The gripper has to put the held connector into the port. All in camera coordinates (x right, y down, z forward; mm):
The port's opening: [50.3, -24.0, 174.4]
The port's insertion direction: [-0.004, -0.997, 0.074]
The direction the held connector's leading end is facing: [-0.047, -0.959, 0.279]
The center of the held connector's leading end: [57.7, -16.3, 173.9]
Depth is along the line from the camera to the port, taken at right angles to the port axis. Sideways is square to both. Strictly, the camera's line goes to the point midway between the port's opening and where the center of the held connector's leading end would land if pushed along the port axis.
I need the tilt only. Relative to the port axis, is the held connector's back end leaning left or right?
Right
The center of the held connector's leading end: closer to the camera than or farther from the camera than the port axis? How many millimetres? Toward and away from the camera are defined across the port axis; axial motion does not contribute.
Farther, 2 mm
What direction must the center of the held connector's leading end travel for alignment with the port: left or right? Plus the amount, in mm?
Left, 7 mm
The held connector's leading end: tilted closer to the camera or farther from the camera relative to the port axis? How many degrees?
Farther, 11°
